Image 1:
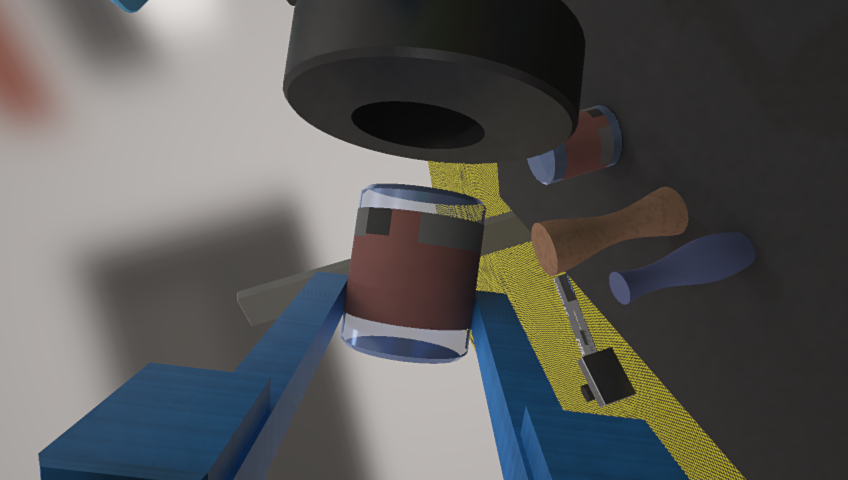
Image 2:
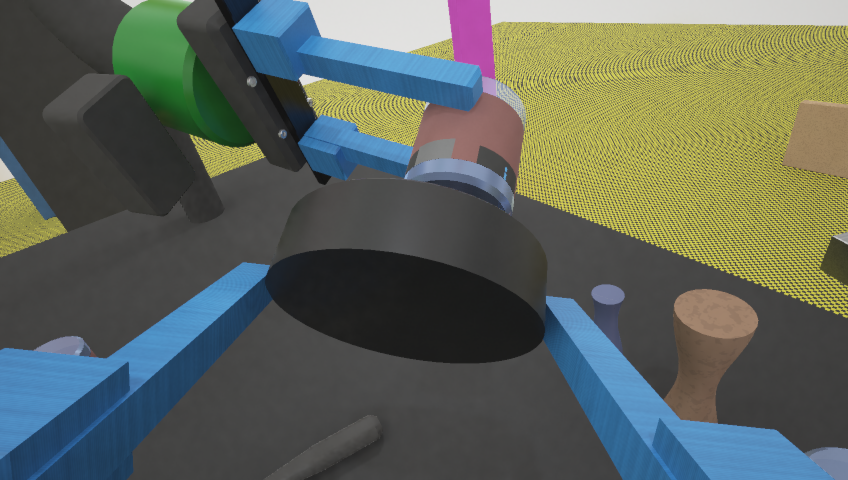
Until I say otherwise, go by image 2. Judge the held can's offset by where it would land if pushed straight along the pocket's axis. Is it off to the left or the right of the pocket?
right
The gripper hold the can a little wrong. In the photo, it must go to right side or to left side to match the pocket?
Left side
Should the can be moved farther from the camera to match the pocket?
No
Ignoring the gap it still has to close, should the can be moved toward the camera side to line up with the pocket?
Yes
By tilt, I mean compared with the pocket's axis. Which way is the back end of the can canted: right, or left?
It's canted right.
